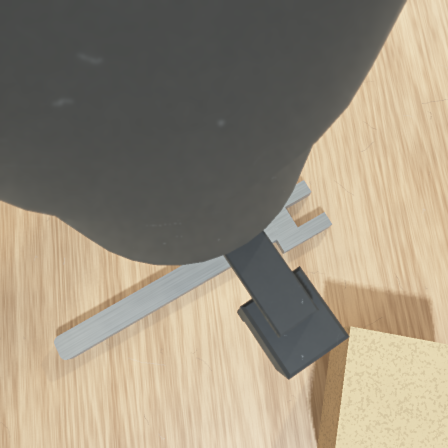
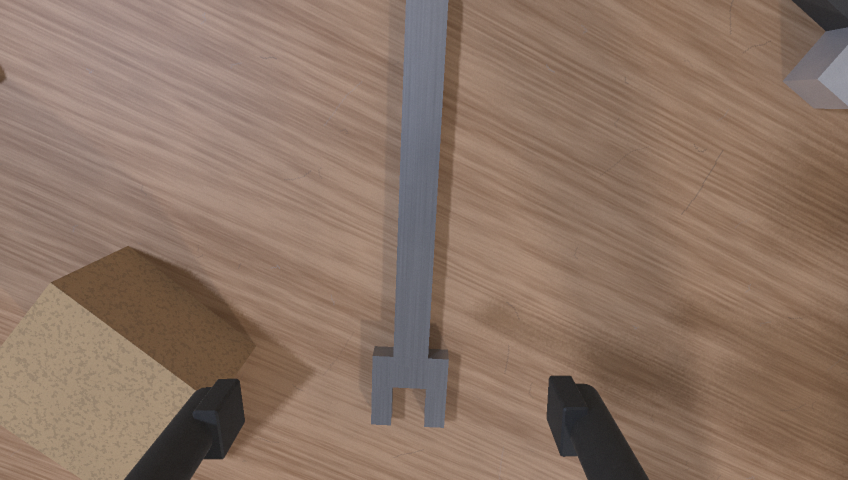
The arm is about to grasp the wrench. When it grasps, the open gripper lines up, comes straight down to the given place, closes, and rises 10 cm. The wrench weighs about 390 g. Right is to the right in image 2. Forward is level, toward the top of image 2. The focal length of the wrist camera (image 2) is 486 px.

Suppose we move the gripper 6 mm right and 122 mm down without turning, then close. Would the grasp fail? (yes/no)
no
